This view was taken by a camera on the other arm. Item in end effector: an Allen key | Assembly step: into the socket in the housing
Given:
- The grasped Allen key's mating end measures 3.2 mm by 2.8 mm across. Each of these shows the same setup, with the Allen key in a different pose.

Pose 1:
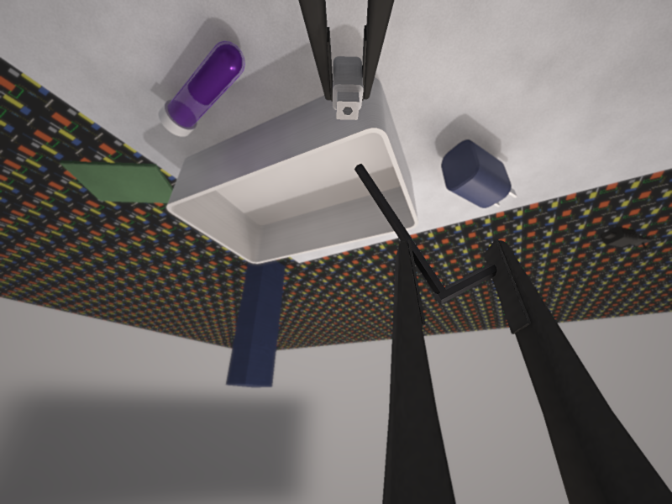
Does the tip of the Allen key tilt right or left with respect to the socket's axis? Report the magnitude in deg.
left, 26°
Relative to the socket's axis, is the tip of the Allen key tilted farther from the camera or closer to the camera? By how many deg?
closer, 4°
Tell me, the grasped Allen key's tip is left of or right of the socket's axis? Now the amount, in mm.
right, 3.1 mm
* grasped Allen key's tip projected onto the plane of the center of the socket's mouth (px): [356, 108]
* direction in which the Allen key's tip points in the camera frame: [-0.44, -0.82, 0.36]
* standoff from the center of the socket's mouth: 25.9 mm

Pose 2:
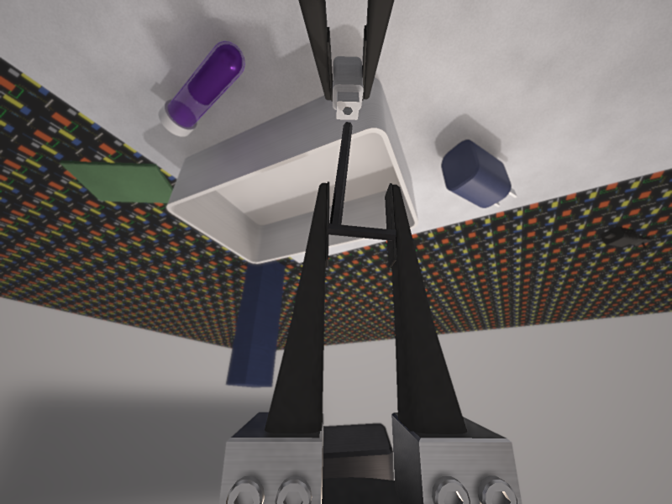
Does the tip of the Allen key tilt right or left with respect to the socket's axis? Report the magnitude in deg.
right, 5°
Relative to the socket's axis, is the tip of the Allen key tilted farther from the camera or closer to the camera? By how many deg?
farther, 7°
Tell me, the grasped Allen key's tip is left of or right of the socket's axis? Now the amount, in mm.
0.0 mm
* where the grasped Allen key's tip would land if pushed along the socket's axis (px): [347, 114]
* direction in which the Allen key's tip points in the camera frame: [0.10, -0.84, 0.53]
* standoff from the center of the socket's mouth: 5.5 mm

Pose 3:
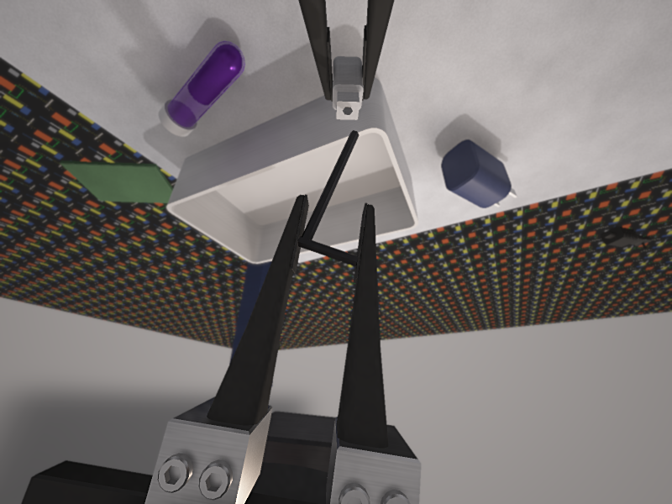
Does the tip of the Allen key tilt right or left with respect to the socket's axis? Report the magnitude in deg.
right, 20°
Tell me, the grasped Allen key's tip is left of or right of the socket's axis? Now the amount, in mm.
right, 2.3 mm
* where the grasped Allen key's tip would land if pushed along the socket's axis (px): [354, 117]
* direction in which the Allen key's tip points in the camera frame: [0.34, -0.85, 0.39]
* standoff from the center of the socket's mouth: 8.0 mm

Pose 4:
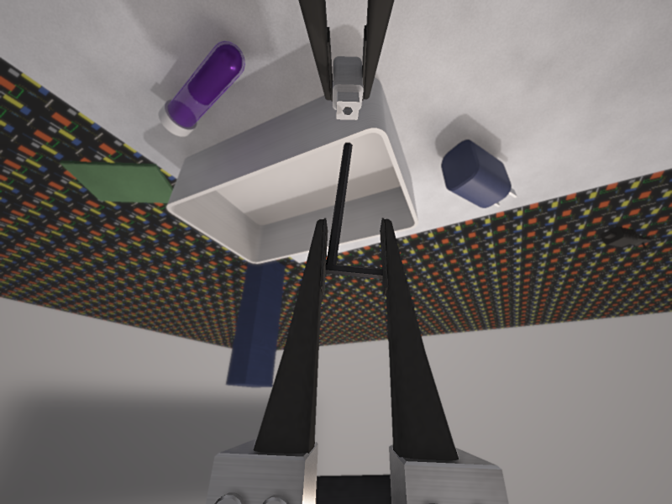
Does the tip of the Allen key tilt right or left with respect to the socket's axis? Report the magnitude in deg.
right, 8°
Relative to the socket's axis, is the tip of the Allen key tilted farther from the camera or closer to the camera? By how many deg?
closer, 8°
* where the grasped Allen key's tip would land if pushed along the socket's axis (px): [347, 123]
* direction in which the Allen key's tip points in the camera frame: [0.13, -0.95, 0.29]
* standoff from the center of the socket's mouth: 10.6 mm

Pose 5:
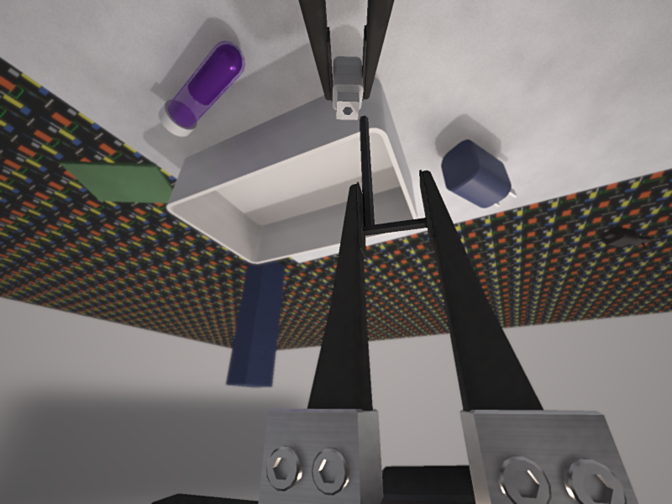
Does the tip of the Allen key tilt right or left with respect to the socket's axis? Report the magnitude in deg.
0°
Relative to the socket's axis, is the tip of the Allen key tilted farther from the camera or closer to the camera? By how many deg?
0°
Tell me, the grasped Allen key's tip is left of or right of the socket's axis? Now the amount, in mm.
right, 5.5 mm
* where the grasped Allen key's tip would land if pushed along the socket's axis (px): [363, 115]
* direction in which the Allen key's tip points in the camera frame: [0.01, -0.90, 0.43]
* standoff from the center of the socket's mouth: 1.8 mm

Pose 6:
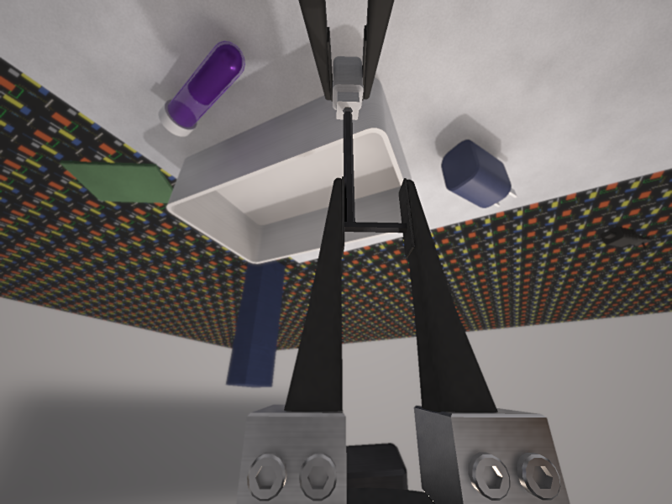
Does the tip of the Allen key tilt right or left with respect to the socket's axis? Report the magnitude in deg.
0°
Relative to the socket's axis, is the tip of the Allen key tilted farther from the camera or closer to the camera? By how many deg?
0°
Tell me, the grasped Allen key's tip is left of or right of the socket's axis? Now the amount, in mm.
0.0 mm
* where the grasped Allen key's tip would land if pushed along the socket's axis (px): [347, 110]
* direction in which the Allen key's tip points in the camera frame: [0.01, -0.90, 0.43]
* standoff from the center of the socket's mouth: 1.7 mm

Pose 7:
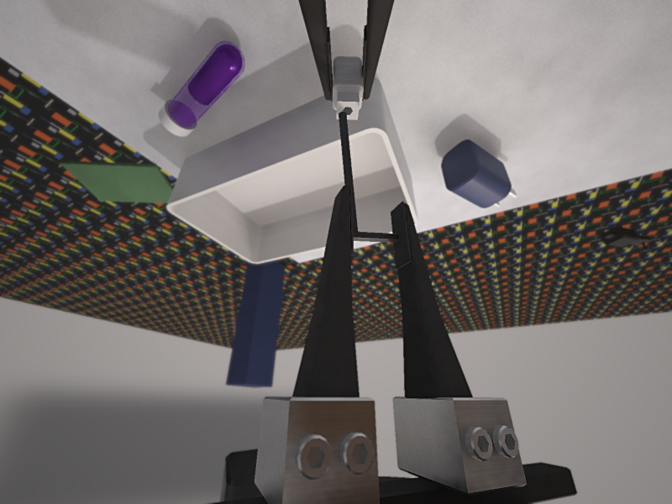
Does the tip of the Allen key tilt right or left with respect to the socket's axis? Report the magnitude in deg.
left, 4°
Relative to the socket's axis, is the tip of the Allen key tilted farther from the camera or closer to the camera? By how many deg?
closer, 11°
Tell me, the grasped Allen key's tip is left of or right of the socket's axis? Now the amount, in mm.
left, 1.8 mm
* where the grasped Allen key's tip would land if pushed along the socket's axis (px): [342, 113]
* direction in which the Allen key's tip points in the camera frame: [-0.07, -0.97, 0.24]
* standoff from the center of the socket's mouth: 0.4 mm

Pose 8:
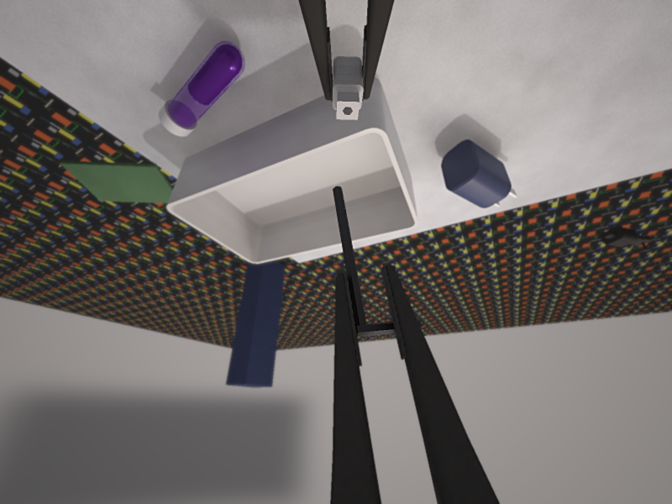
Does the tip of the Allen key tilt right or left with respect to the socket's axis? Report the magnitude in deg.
left, 8°
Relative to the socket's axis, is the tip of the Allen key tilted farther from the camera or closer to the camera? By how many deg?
farther, 2°
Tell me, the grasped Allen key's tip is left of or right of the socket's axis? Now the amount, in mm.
left, 3.6 mm
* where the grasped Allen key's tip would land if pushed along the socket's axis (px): [337, 122]
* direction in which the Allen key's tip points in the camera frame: [-0.13, -0.88, 0.46]
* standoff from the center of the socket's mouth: 29.8 mm
